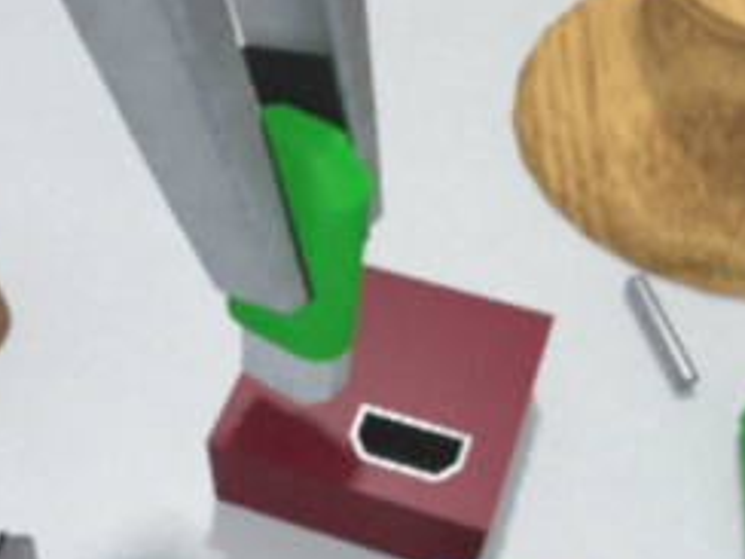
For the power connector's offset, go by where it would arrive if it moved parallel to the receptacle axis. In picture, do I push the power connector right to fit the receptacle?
Yes

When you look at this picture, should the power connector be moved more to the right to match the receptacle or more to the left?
right

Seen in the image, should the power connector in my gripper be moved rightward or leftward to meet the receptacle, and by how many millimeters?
Rightward, 23 mm

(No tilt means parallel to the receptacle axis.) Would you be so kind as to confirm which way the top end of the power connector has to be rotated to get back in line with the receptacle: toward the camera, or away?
Toward

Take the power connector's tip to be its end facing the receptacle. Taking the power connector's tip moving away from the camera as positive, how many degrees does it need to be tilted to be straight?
6.8°

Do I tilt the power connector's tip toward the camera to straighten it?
No.

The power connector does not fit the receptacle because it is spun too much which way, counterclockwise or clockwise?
clockwise

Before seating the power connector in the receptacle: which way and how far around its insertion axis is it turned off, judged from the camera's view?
clockwise 15.3°

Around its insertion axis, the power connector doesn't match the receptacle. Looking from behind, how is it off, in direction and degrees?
Clockwise by 15.3°

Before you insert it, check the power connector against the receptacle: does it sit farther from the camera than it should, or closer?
Farther

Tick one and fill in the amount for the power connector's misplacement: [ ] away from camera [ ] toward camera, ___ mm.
Away from camera, 6 mm

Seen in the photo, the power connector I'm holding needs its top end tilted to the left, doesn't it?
Yes

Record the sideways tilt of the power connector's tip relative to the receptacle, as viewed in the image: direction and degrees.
Left, 2.0°
